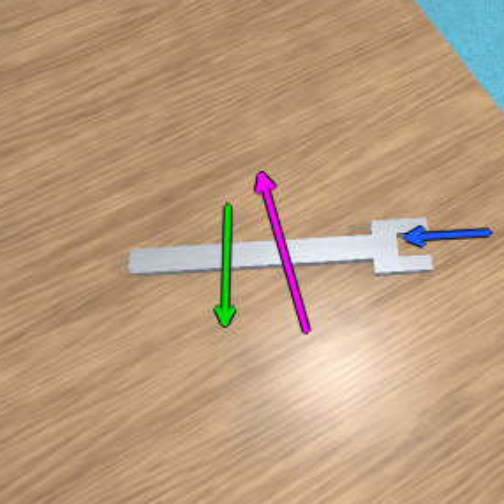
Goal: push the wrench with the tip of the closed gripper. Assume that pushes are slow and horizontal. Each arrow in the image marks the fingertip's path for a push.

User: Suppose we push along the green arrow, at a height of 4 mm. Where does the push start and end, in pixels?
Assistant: From (228, 207) to (224, 323)

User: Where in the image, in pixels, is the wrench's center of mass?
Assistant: (295, 253)

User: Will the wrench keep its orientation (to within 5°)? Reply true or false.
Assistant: false
